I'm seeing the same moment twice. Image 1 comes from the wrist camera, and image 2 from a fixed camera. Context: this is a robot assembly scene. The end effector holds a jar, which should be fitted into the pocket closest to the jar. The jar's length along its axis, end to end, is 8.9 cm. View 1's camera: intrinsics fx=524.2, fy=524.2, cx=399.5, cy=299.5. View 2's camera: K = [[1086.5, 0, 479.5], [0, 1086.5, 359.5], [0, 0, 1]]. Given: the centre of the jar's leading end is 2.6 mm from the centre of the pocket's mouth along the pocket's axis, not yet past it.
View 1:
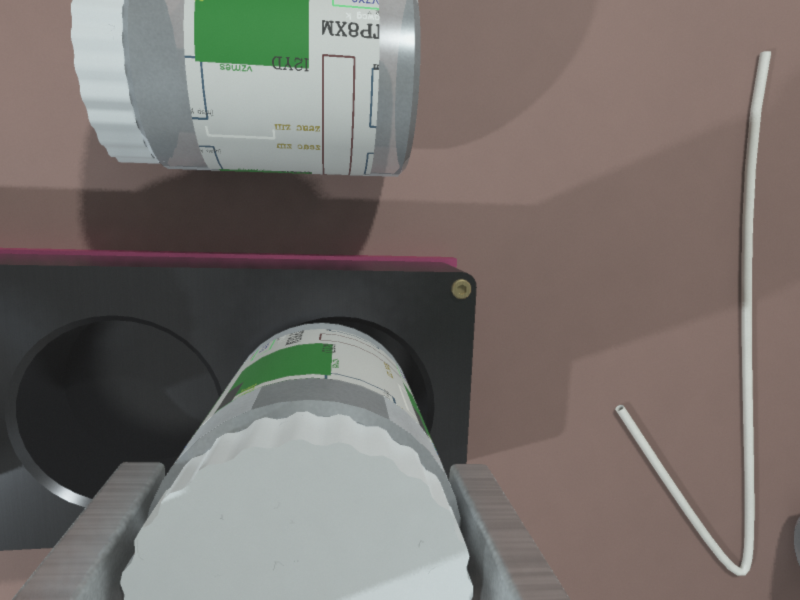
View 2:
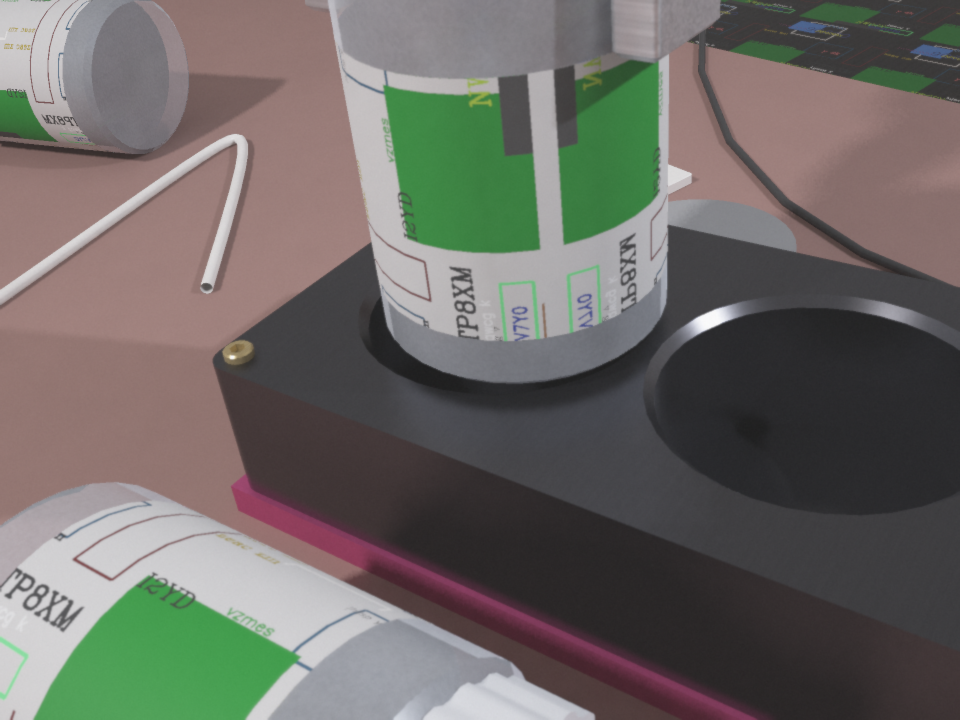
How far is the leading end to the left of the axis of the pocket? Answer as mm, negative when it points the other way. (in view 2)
-3
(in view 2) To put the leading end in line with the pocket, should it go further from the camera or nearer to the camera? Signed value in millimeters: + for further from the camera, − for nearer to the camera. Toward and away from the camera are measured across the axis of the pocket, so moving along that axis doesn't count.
5
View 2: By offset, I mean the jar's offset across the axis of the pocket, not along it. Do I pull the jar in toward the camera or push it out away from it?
Push it out away from the camera, 5 mm.
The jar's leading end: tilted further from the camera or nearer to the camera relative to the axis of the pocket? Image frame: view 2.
further
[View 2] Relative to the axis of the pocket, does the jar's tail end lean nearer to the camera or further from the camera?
nearer
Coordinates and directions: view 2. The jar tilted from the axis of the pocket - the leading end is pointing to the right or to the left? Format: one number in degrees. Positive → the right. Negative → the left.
-0.2
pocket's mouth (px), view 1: (338, 412)
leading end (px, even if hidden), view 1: (321, 409)
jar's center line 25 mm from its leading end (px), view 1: (318, 441)
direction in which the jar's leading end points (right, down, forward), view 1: [-0.11, -0.14, 0.98]
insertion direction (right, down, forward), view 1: [-0.14, -0.17, 0.98]
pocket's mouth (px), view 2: (509, 301)
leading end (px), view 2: (525, 301)
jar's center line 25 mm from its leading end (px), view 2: (515, 196)
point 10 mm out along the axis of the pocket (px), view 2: (505, 261)
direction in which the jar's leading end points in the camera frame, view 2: [0.10, 0.79, 0.60]
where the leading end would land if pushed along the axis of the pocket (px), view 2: (525, 312)
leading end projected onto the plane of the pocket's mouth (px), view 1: (321, 406)
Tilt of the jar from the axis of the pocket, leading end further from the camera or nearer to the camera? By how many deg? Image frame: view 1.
1.7° further
